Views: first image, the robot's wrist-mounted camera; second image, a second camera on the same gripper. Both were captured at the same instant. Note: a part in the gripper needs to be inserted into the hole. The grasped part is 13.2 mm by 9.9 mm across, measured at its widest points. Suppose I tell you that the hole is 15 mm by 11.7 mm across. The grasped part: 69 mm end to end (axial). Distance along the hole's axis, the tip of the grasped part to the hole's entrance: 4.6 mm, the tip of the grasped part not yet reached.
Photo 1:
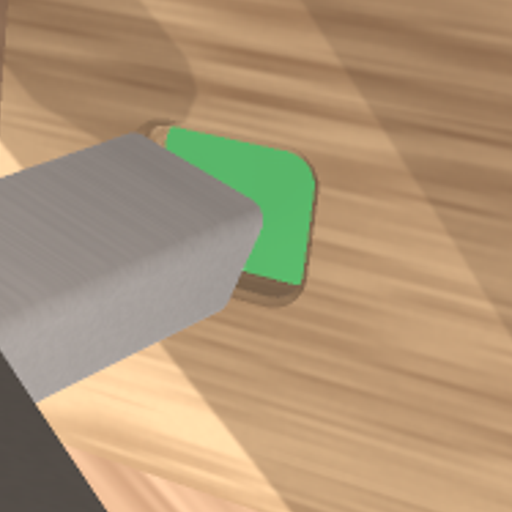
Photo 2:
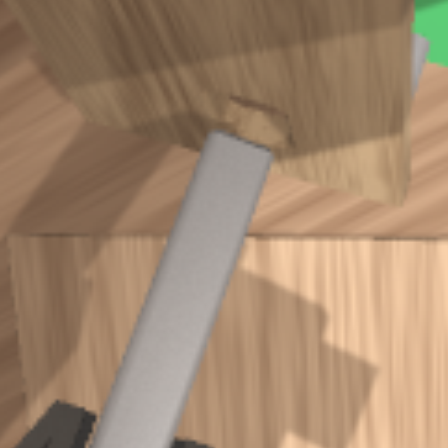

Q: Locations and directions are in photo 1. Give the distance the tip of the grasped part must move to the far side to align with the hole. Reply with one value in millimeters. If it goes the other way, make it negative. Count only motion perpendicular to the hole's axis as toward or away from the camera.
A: -0.4
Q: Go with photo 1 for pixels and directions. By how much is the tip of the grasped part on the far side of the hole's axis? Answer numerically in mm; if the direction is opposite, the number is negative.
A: 0.4
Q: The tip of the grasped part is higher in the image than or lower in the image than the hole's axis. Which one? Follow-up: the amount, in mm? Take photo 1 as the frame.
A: 0.6 mm higher
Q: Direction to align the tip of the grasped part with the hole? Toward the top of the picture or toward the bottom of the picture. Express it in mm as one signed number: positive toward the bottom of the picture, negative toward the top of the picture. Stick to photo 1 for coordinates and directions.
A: 0.6
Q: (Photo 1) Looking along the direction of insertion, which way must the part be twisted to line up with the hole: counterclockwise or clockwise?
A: counterclockwise
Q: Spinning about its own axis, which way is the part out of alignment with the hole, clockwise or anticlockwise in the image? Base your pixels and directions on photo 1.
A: It's out clockwise.
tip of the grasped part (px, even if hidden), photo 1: (178, 219)
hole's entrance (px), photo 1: (215, 212)
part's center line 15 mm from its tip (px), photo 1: (71, 264)
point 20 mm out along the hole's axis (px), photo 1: (76, 271)
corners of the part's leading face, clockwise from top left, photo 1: (136, 138), (261, 211), (220, 301), (100, 227)
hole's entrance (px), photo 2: (249, 120)
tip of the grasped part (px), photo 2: (238, 149)
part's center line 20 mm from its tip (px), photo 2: (191, 275)
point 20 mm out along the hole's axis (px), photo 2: (203, 245)
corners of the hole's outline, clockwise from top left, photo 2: (203, 88), (281, 110), (291, 150), (220, 130)
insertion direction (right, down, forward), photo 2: [0.28, -0.91, 0.32]
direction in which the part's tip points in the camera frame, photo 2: [0.28, -0.91, 0.32]
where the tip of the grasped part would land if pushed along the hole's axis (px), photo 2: (248, 122)
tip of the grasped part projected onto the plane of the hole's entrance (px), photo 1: (207, 207)
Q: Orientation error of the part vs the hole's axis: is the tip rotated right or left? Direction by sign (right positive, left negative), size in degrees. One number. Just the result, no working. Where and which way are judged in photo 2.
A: 0
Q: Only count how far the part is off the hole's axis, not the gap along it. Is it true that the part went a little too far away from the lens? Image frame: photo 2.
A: Yes
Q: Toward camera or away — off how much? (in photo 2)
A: 0.7 mm away from the camera.
